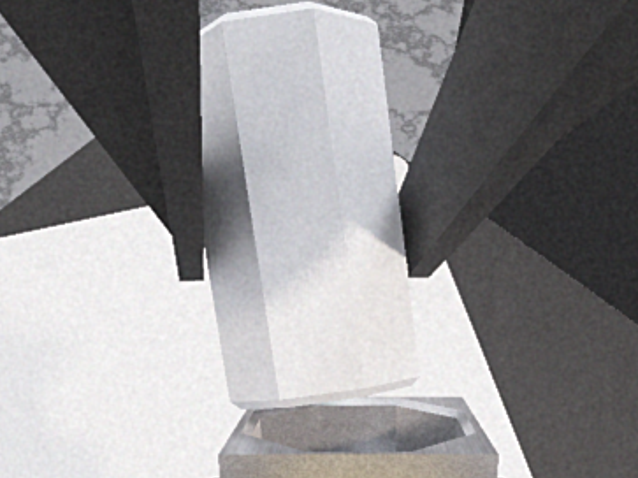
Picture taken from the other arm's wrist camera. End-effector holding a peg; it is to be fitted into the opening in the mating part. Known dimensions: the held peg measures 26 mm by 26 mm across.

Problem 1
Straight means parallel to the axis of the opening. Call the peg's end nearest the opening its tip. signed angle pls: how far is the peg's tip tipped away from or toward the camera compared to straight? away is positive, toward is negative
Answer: -6.9°
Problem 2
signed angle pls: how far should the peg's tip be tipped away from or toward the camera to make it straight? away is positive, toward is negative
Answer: +6.9°
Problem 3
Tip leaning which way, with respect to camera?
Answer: Toward the camera.
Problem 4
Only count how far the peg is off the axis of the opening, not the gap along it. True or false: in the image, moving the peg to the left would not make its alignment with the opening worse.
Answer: False
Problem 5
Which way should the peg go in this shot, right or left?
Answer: It should go right.
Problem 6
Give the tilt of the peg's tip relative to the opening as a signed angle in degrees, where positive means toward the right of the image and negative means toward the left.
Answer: +7.6°
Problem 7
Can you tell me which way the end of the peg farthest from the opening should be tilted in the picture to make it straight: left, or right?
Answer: Right
